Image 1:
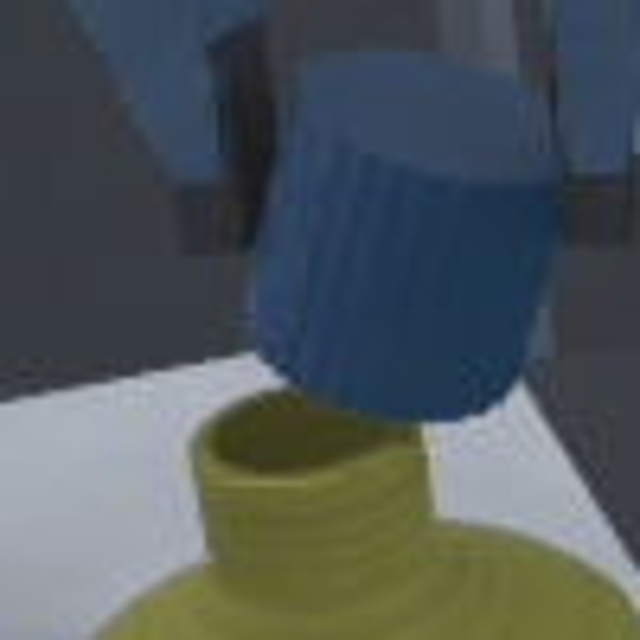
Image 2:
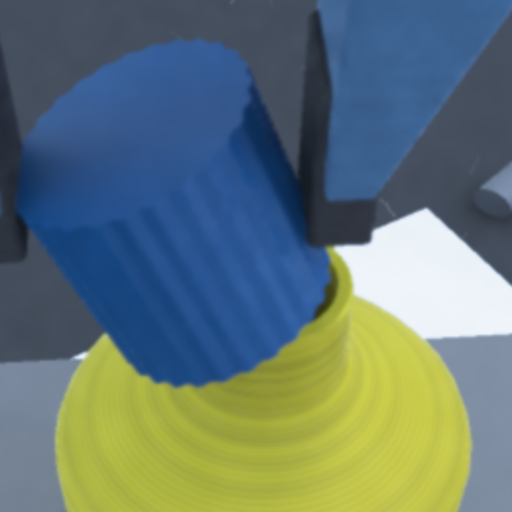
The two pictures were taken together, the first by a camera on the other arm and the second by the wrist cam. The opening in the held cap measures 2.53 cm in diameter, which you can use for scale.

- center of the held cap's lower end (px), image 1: [380, 344]
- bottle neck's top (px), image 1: [303, 428]
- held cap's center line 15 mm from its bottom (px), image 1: [412, 220]
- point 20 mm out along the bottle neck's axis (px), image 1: [273, 250]
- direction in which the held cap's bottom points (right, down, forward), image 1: [-0.25, 0.86, 0.45]
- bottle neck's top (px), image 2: [265, 281]
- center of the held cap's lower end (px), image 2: [220, 295]
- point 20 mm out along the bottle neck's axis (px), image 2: [269, 161]
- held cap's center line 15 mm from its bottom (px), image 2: [172, 212]
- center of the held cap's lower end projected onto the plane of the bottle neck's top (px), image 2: [221, 326]
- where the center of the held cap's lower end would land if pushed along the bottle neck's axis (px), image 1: [387, 393]
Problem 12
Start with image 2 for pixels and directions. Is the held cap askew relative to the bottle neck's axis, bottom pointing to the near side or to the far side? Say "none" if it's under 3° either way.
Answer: none
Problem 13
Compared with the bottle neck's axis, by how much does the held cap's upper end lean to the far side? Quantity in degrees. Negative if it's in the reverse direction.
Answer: -1
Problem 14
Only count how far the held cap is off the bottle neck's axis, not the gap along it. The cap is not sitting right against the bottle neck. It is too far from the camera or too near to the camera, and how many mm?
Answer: Too near to the camera, by 8.9 mm.
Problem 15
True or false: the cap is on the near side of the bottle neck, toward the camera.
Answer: True
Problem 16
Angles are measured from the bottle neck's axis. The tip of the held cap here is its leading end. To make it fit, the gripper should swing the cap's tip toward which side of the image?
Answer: Left
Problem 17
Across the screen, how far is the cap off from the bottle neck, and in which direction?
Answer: 6.1 mm to the left
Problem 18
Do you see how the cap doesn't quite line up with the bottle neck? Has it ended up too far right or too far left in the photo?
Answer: It's ended up too far left.
